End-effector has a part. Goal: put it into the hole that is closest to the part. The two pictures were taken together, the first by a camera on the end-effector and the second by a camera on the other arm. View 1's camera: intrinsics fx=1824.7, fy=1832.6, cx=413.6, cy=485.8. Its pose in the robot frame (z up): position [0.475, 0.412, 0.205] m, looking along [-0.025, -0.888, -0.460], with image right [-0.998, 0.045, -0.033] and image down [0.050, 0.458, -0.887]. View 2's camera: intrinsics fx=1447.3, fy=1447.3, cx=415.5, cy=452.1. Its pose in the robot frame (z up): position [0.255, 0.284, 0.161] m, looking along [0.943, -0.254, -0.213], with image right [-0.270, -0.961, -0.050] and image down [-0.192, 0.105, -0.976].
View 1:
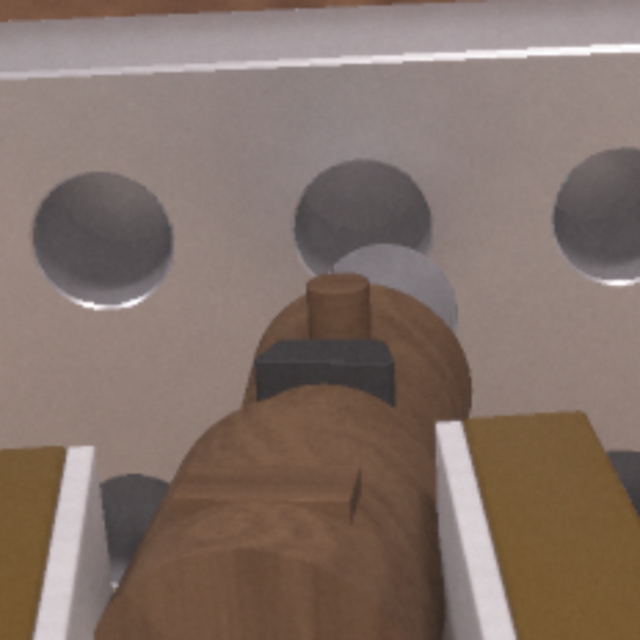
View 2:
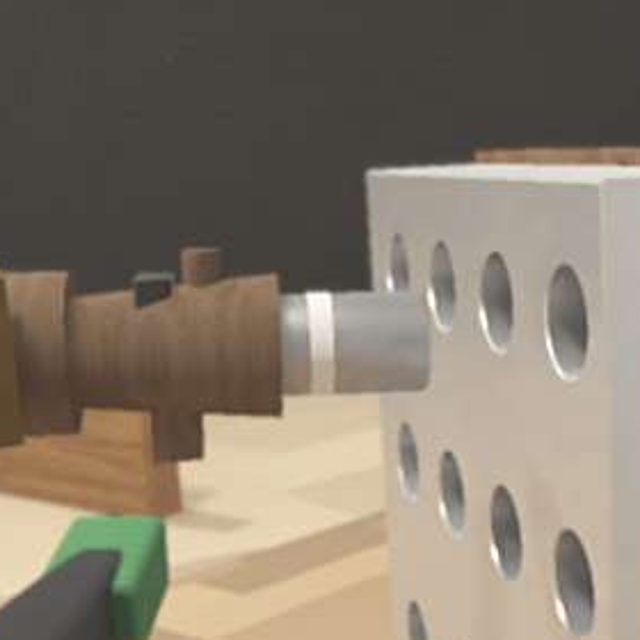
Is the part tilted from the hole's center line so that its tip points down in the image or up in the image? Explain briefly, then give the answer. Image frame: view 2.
Tip at [424, 341]
50 mm back along its center line: [99, 352]
If it were straight, that would be at [99, 369]
The difference has a component of 17.1 px up in the image
At about 6.7 px/mm, that's 17.1 / 6.7 = 2.6 mm
Its tail end leans asin(2.6 / 50) = 3° that way, so its tip points down in the image
Answer: down

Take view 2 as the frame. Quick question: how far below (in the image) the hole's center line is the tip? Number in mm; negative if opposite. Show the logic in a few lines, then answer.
Tip at [424, 341], hole at [495, 301]
Gap along the axis ≈ 12.7 mm
Pushed straight in, it lands at [501, 334]
Its miss has a component of 32.8 px down in the image
Scale that way ≈ 6.32 px/mm
Offset = 32.8 / 6.32 = 5.2 mm
Answer: 5.2

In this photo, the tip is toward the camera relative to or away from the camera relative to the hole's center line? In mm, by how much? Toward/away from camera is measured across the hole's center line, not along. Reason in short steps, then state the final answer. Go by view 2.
View 2: tip at [424, 341], hole at [495, 301]
View 1: tip at [388, 309], hole at [363, 229]
Let g be the gap along the axis, d the offset away from view 2's camera, and s the offset downward in view 2
s ≈ 5.2 mm
In view 2 it looks 11.5 mm out along the axis: 0.95 g + 0.32 d = 11.5
In view 1 it looks 2.2 mm across the axis (right is positive): -0.99 d + 0.12 s = 2.2
Solving: g = 12.6 mm, d = -1.6 mm
Answer: toward, 1.6 mm

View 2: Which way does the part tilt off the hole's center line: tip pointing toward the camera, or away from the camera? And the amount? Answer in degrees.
toward, 8°

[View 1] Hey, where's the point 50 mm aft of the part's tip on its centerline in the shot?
[319, 510]

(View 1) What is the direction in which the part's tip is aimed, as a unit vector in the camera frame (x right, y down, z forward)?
[0.11, -0.43, 0.90]

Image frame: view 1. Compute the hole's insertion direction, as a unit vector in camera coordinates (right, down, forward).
[-0.04, -0.46, 0.89]

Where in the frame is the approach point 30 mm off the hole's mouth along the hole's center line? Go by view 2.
[311, 317]

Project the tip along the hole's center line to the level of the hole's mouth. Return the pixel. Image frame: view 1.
[384, 268]
